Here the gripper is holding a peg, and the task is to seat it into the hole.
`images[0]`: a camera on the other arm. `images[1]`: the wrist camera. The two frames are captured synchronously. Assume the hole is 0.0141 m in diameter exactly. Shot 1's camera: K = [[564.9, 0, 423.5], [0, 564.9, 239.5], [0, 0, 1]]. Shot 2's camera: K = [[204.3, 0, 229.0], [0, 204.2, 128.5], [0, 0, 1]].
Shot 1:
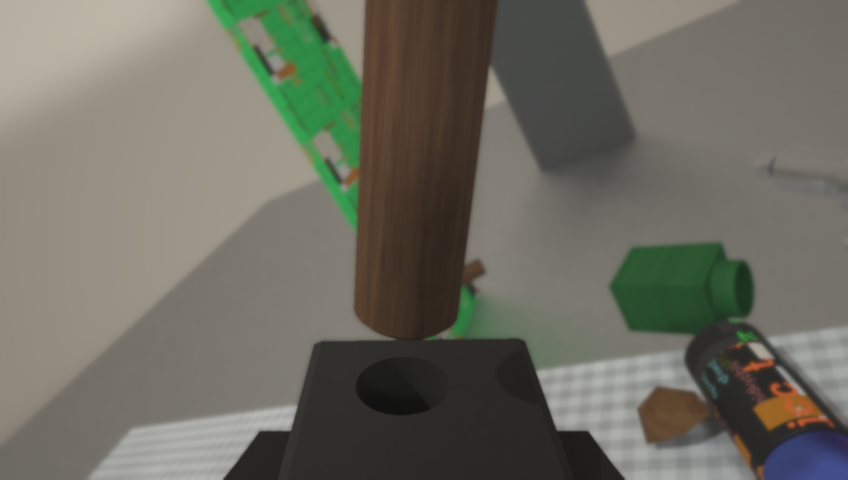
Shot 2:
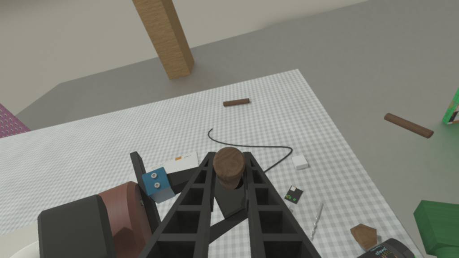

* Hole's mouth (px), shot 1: (402, 383)
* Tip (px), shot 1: (405, 314)
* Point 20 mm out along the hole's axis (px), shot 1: (401, 263)
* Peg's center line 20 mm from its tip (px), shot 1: (417, 168)
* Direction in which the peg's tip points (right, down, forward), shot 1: [-0.08, 0.91, 0.41]
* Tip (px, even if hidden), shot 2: (229, 180)
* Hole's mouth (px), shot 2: (235, 180)
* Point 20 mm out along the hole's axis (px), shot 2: (235, 174)
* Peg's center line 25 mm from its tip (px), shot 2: (229, 175)
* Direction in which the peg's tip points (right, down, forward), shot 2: [0.00, 0.35, 0.94]
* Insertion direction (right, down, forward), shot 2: [0.01, 0.42, 0.91]
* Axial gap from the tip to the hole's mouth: 15.0 mm
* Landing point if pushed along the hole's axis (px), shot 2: (229, 184)
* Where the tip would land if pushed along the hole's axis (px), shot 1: (406, 406)
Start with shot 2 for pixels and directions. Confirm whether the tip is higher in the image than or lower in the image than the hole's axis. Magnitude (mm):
2.9 mm lower
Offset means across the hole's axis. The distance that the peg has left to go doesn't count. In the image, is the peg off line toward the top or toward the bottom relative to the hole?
Toward the bottom
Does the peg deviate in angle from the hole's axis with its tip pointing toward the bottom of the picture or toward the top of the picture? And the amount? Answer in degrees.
5° up
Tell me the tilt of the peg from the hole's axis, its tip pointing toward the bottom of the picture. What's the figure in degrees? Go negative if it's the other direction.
-5
